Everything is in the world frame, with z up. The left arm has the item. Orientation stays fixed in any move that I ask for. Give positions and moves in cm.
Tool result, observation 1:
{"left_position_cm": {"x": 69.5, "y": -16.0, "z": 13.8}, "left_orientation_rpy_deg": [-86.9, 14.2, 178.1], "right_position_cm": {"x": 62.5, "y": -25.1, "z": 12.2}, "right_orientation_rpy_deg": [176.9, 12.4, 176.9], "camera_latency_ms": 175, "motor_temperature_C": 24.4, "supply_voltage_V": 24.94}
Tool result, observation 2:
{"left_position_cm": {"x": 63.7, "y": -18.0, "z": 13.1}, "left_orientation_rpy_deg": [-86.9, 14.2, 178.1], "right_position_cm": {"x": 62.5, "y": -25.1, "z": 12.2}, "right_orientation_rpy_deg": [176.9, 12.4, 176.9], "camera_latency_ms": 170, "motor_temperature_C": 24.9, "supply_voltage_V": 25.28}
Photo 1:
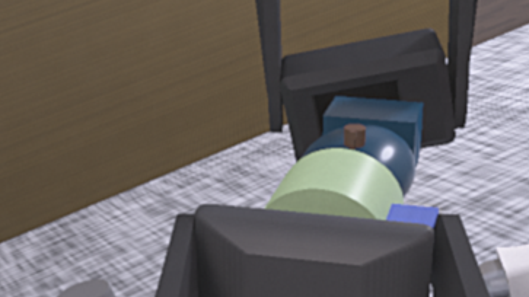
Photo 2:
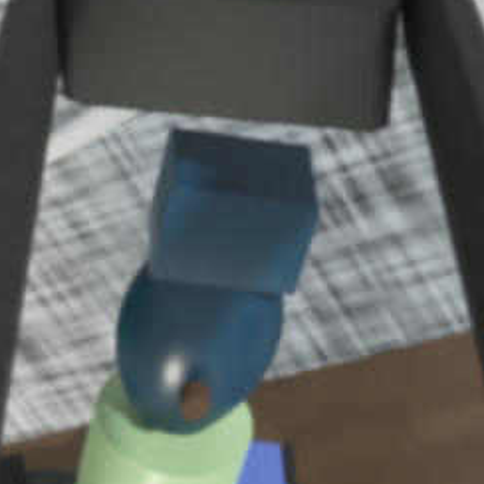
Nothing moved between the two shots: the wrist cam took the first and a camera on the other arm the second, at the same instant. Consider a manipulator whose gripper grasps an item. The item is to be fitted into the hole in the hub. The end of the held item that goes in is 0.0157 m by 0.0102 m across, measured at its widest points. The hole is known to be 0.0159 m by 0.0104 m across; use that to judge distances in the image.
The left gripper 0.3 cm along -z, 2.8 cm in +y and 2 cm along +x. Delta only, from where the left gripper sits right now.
{"x": 2.0, "y": 2.8, "z": -0.3}
